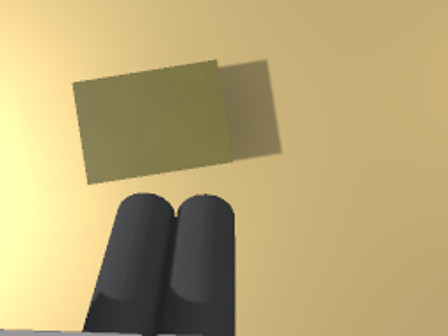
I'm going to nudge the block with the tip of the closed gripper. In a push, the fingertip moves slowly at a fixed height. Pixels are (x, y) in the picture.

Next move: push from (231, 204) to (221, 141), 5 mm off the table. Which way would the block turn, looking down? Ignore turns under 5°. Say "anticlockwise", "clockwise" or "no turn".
anticlockwise

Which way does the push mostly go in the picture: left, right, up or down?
up
